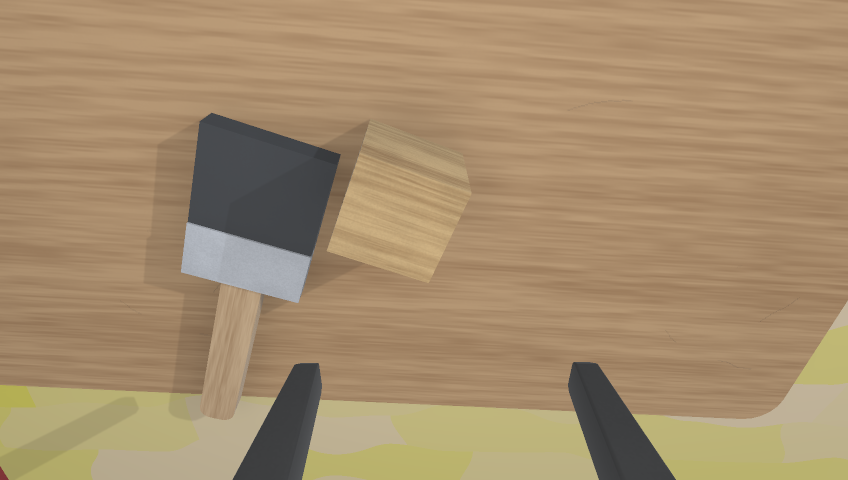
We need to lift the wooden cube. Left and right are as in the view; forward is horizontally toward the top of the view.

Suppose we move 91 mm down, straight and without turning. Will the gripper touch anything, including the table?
Yes.
